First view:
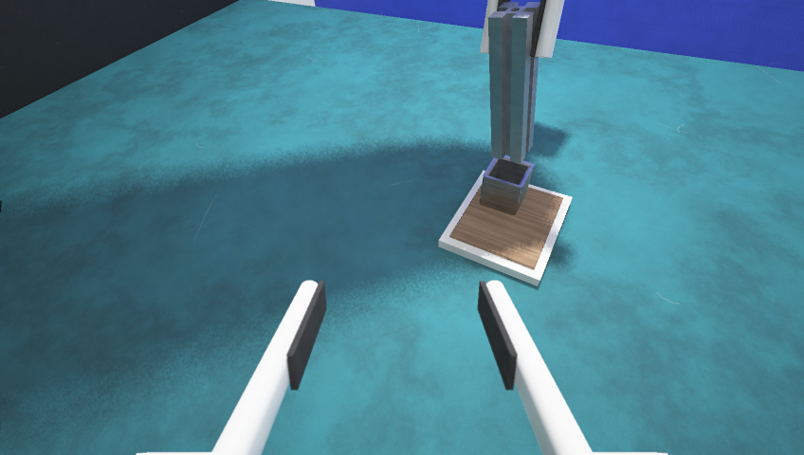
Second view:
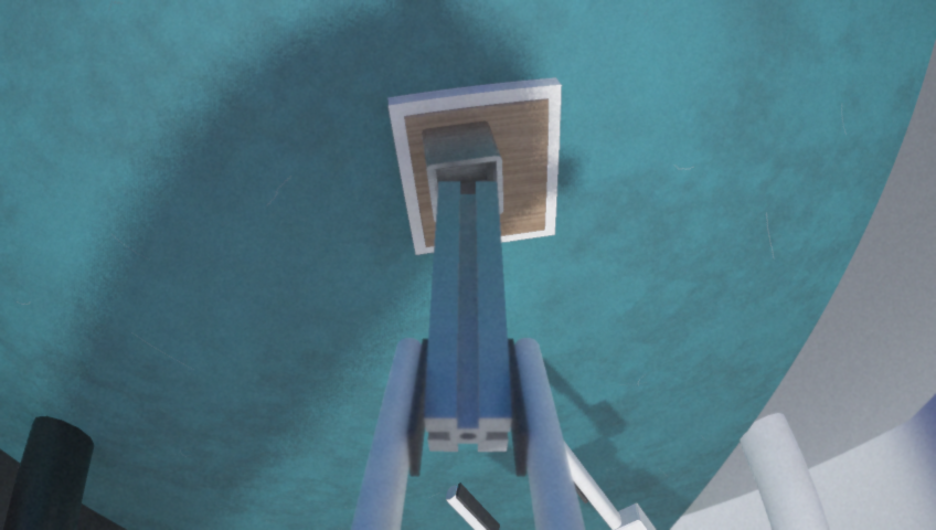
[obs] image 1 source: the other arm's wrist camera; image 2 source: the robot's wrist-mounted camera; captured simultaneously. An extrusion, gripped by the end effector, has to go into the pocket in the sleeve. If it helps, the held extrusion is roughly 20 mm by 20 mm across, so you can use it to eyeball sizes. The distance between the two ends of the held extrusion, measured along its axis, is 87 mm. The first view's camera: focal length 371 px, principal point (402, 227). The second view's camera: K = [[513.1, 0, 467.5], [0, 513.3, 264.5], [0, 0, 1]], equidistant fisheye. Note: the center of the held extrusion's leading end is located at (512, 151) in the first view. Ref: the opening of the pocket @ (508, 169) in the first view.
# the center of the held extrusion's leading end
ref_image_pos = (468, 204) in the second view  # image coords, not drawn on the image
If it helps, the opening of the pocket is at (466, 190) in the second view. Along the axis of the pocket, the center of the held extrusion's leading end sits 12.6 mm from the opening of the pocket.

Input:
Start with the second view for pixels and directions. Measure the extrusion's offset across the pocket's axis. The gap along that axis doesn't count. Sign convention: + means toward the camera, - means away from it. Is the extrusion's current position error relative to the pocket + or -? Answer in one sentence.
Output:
The error is +.
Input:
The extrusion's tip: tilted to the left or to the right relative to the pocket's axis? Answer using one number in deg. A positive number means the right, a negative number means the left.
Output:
8
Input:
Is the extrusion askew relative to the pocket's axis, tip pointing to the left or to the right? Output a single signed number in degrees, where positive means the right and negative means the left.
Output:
8
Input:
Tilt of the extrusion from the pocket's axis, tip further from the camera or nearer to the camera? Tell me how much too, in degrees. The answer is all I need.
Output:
1° nearer
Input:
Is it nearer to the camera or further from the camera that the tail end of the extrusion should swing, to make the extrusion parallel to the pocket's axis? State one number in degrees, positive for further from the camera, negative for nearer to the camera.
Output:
-1
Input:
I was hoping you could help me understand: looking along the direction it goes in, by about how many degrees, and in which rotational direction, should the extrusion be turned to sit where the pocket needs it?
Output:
4° counterclockwise
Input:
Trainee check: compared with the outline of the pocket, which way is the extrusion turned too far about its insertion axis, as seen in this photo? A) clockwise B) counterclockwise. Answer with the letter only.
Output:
A
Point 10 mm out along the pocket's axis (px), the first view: (511, 158)
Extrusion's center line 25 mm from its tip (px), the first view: (512, 118)
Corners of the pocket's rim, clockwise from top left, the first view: (499, 156), (528, 165), (518, 183), (488, 174)
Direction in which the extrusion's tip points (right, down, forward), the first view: [0.19, 0.67, 0.71]
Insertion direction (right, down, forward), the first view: [0.06, 0.65, 0.75]
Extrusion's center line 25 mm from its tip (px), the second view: (468, 255)
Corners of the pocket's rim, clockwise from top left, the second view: (435, 171), (493, 163), (495, 208), (441, 216)
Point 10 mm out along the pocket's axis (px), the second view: (470, 206)
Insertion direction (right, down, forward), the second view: [-0.14, -0.69, 0.71]
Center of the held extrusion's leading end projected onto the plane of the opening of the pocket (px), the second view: (463, 183)
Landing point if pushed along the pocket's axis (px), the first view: (509, 166)
